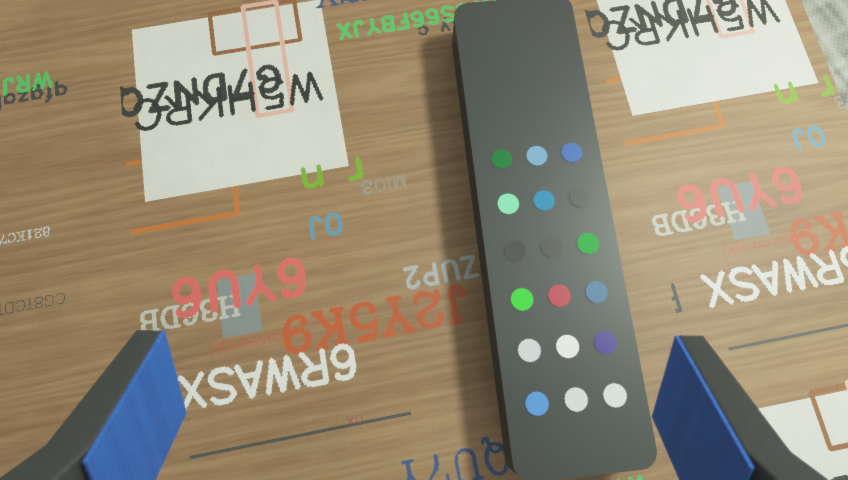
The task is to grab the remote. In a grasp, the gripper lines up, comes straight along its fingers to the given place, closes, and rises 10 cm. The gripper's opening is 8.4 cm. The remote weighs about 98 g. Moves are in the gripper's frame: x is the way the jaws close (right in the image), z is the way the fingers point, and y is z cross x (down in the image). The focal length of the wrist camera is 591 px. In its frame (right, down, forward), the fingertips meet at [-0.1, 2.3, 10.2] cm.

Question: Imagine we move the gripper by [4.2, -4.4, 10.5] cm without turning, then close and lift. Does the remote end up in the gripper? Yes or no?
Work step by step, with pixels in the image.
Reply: Open fingertips: [424, 8] and [714, 12]
Their height above the table: 5.5 cm
Way in: clear.
Between the pads: nothing. They close 4.4 cm to the side of it.
Answer: No
